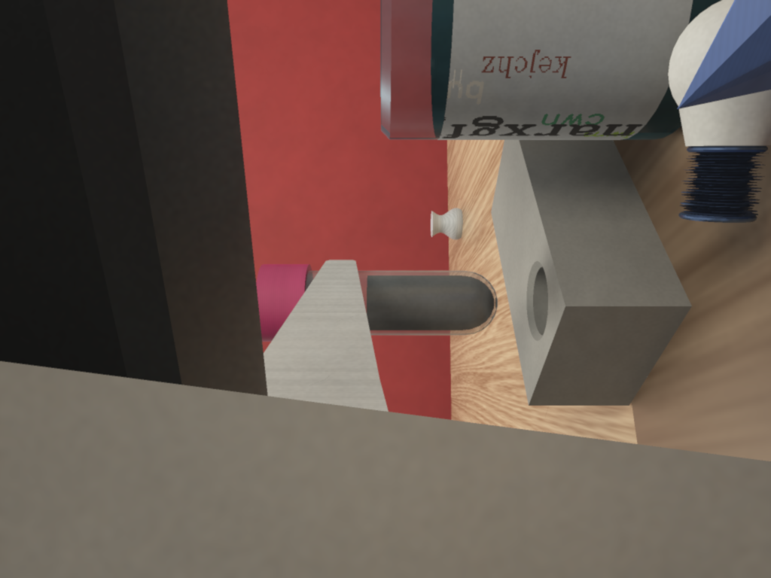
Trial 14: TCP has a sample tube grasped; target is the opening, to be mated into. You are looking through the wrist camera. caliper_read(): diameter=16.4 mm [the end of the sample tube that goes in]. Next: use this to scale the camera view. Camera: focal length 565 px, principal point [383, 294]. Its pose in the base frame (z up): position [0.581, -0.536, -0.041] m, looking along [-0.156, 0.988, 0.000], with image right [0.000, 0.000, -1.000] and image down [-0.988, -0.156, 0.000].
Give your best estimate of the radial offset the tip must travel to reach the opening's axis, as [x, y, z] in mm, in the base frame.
[0.3, 1.1, 0.0]
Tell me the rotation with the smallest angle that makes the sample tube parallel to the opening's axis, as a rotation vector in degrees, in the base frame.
[0, 0, 0]
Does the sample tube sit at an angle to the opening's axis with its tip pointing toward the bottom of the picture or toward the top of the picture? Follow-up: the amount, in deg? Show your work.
Tip at [496, 302]
50 mm back along its center line: [299, 302]
If it were straight, that would be at [299, 302]
The difference has a component of 0.0 px toward the top of the picture
At about 3.93 px/mm, that's 0.0 / 3.93 = 0.0 mm
Its rear end leans asin(0.0 / 50) = 0° that way
Answer: 0 deg
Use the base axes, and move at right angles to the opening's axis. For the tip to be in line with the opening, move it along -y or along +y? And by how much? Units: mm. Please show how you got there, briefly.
Move toward the bottom of the picture ≈ -0.5 mm, along [-0.99, -0.17, 0.00]
Move to the far side ≈ 1.0 mm, along [-0.17, 0.99, 0.00]
y: -0.5 × -0.17 + 1.0 × 0.99 = 1.1 mm
Answer: 1.1 mm +y
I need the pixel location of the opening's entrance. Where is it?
[536, 301]
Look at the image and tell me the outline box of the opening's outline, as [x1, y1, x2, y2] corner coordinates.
[527, 267, 546, 335]
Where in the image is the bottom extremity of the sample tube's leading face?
[496, 309]
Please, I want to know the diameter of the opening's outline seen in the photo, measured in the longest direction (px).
68
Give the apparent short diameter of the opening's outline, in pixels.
19
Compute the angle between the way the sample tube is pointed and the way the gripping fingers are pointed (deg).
90
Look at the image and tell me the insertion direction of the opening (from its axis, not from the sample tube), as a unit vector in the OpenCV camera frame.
[1.00, 0.00, 0.00]
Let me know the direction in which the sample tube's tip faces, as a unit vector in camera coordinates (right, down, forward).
[1.00, 0.00, 0.00]
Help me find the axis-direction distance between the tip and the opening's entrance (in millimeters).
10.5
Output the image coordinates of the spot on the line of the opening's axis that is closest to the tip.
[495, 301]
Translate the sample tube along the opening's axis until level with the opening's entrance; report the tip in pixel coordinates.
[537, 302]
